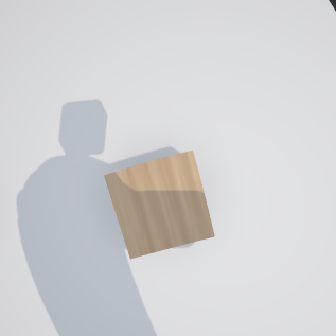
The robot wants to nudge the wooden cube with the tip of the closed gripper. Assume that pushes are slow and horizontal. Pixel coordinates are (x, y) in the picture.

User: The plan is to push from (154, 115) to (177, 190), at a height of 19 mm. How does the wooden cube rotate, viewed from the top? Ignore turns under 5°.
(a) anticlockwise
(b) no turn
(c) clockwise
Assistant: c
